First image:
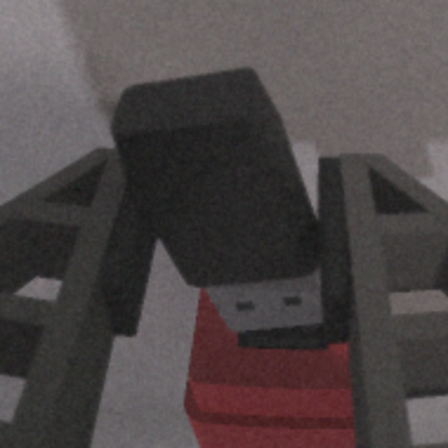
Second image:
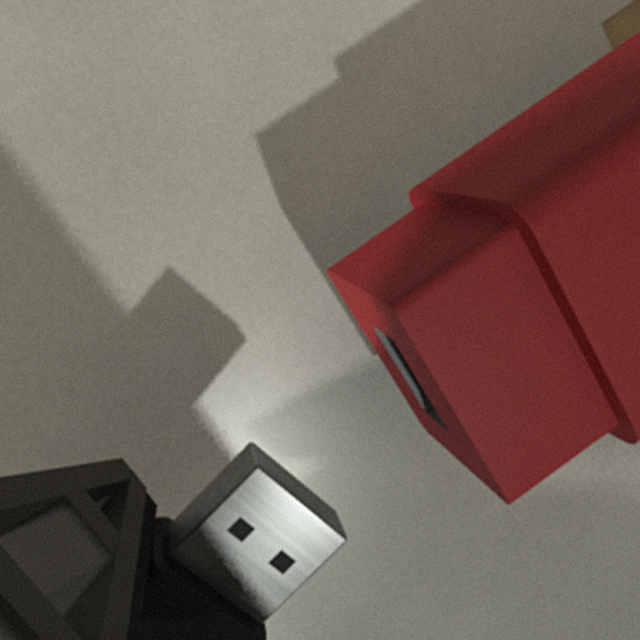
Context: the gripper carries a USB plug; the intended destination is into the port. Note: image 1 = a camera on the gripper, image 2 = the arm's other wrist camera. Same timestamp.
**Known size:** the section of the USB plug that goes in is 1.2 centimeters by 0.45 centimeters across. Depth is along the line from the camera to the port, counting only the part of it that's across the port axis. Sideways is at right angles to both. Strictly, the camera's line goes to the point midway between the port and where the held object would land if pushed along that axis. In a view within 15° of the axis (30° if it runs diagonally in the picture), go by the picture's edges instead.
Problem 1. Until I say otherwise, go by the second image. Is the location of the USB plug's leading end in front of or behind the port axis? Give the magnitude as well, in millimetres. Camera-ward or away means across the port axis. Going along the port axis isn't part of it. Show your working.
The second image: tip at (299, 488), port at (410, 378)
The first image: tip at (281, 312), port at (283, 334)
Let g be the gap along the axis, d the offset away from the second image's camera, and s the offset downward in the second image
s ≈ 2.4 mm
In the second image it looks 14.7 mm out along the axis: 0.98 g + 0.18 d = 14.7
In the first image it looks 2.7 mm out along the axis: 0.42 g + 0.77 d - 0.47 s = 2.7
Solving: g = 15.7 mm, d = -3.6 mm
=> In front, 3.6 mm

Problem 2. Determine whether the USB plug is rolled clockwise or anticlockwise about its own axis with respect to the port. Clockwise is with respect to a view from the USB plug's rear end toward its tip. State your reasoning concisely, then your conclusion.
Across its tip, its midline runs from (254, 451) to (343, 525)
Matched to the port, that would run from (254, 452) to (342, 523)
So it's rolled about 2° anticlockwise
=> Anticlockwise

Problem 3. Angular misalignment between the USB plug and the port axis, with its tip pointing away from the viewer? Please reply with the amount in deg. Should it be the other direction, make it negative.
-12

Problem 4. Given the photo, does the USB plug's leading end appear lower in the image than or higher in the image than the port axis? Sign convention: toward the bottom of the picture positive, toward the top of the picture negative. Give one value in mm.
2.4

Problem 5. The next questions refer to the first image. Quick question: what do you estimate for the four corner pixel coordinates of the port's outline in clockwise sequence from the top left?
(239, 318), (328, 321), (328, 350), (237, 347)

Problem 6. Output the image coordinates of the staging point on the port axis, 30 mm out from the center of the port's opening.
(283, 219)

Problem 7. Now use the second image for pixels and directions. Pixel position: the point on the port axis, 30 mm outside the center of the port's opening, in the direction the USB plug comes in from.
(168, 550)

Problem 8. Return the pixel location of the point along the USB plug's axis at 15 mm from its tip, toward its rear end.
(192, 596)

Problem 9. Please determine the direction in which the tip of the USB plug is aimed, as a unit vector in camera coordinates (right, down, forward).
[0.68, -0.73, -0.09]

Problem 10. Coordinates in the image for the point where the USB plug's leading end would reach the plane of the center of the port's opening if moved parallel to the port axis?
(431, 394)

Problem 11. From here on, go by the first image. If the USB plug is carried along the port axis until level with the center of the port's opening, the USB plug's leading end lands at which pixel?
(282, 360)

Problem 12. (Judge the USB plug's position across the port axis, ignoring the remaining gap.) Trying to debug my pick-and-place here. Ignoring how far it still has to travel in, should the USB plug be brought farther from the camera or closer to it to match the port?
Farther

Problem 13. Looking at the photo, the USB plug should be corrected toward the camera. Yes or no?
No
